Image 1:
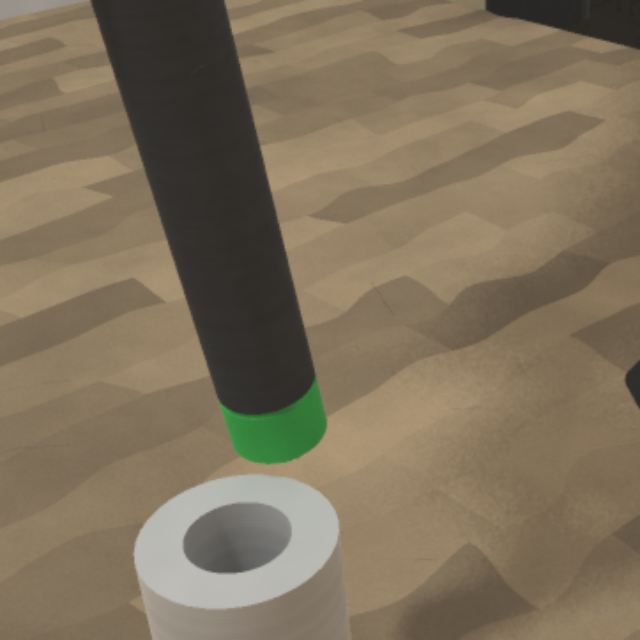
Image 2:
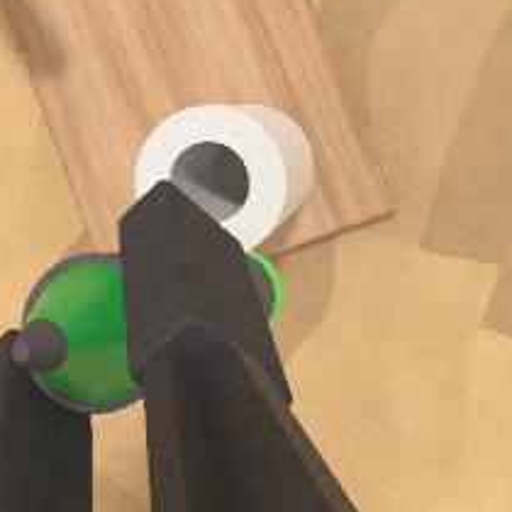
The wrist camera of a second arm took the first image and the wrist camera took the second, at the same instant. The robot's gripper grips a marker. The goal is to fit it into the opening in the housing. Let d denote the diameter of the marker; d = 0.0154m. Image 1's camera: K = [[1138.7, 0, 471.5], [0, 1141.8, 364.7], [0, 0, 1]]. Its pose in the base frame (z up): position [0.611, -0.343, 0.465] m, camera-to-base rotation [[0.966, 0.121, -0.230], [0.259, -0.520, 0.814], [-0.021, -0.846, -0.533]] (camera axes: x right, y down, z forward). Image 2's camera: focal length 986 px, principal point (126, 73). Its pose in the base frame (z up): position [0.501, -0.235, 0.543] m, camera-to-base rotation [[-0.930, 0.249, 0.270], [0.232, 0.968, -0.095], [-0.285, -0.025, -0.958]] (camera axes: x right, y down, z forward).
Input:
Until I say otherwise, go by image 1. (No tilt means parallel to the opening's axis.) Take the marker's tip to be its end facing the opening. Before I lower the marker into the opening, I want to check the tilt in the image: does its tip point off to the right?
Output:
Yes

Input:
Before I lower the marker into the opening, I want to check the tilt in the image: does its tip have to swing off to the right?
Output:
No

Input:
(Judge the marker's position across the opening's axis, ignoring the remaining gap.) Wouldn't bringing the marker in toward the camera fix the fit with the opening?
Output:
Yes

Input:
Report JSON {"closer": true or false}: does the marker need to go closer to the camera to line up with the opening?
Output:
{"closer": true}

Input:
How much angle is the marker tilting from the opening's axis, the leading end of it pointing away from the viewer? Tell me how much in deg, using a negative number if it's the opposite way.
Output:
+5

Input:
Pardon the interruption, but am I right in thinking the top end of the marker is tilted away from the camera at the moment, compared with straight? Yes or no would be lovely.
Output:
No
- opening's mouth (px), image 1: (237, 536)
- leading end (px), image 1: (280, 434)
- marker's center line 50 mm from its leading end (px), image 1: (203, 158)
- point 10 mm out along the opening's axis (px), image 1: (228, 482)
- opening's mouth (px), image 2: (209, 182)
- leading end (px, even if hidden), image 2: (241, 292)
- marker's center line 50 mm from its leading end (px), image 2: (185, 307)
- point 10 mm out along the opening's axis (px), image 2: (197, 186)
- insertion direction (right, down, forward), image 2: [0.28, 0.03, 0.96]
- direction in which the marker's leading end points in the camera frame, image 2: [0.27, 0.17, 0.95]
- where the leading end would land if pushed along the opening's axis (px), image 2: (244, 288)
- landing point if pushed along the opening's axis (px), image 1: (283, 451)
